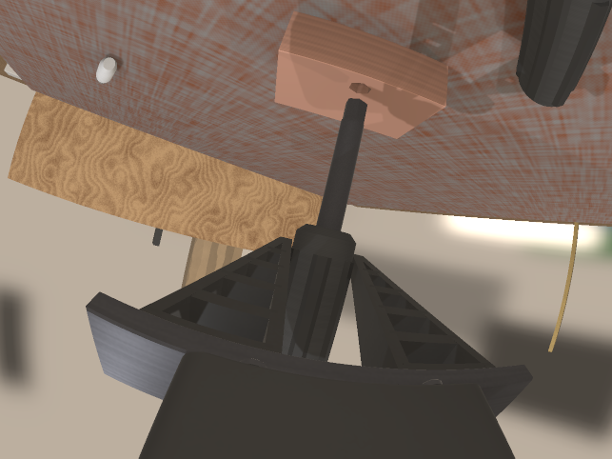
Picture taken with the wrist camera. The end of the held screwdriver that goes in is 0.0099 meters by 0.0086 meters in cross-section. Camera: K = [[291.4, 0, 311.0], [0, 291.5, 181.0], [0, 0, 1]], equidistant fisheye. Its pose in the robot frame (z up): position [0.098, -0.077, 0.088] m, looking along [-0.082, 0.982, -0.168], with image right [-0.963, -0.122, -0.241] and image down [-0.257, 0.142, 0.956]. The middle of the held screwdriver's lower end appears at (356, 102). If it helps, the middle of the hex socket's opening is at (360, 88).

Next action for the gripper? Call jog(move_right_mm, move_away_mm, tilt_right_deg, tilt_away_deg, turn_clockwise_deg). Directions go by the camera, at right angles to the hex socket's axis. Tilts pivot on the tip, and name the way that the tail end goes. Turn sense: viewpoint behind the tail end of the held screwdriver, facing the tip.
jog(0.0, 0.0, 0, 1, 2)

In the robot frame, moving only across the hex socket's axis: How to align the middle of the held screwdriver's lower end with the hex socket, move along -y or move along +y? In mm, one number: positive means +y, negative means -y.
0.0

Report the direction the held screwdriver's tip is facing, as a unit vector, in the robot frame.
[0.00, 0.02, -1.00]

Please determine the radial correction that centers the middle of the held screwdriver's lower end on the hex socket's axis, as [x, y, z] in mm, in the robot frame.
[0.0, 0.0, 0.0]

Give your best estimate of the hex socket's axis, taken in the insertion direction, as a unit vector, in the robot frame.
[0.00, 0.00, -1.00]
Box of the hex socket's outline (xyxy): [349, 82, 371, 93]
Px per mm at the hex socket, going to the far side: 1.1
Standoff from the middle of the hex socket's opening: 7.4 mm
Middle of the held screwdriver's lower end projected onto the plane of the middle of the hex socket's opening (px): (359, 88)
